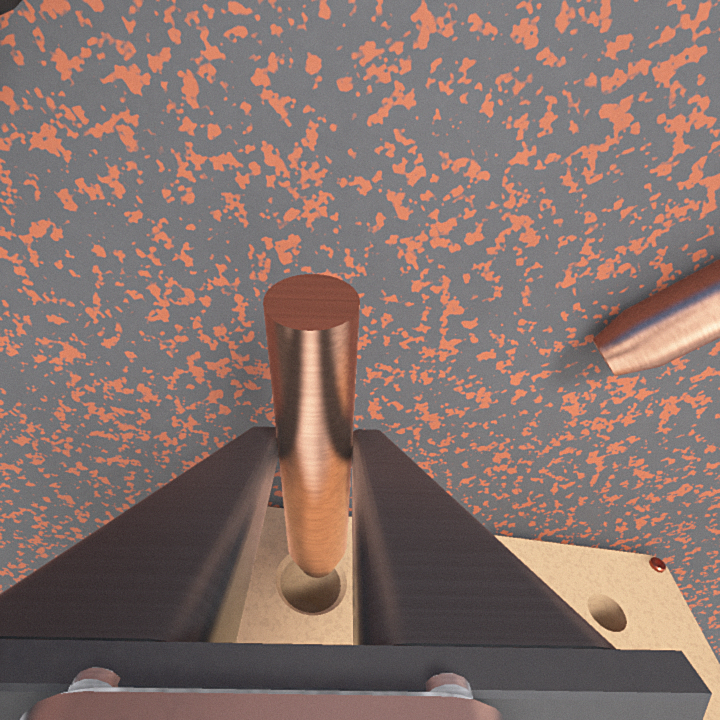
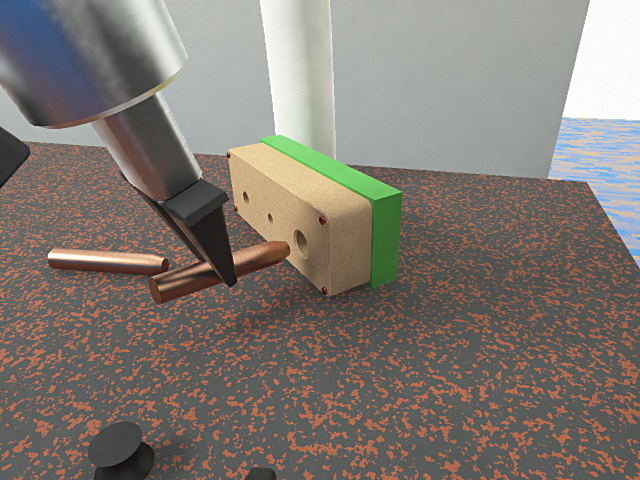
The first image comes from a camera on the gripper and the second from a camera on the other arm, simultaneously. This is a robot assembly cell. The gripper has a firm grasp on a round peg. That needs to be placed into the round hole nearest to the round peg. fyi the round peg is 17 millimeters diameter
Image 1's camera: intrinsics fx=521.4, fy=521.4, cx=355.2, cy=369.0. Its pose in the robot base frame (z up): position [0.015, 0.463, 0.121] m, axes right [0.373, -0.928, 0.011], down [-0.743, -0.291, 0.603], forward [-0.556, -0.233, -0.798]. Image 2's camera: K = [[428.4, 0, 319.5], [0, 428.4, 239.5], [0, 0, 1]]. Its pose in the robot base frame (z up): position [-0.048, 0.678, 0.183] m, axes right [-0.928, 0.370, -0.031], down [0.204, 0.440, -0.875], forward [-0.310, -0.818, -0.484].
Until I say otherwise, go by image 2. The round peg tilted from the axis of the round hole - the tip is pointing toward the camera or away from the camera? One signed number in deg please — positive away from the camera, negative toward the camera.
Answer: 11.8
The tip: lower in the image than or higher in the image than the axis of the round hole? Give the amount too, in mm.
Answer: Higher, 1 mm
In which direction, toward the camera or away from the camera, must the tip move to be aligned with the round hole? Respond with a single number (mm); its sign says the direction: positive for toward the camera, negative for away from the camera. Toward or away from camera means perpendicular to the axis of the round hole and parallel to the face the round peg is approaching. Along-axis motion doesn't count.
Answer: -1
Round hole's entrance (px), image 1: (311, 580)
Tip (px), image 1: (317, 559)
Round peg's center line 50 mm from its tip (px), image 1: (315, 457)
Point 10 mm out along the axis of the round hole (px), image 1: (317, 562)
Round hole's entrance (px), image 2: (300, 244)
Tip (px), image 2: (285, 248)
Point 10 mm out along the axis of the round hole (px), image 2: (288, 248)
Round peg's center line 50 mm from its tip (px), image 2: (223, 268)
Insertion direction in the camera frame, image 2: [0.85, -0.27, 0.44]
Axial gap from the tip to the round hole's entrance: 13 mm
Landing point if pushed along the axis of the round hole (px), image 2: (300, 243)
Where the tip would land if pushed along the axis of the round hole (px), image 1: (311, 582)
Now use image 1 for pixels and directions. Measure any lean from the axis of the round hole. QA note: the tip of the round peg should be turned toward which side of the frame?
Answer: Left
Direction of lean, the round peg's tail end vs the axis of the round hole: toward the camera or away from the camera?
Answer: Toward
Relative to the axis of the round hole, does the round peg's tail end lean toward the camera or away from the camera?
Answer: Toward
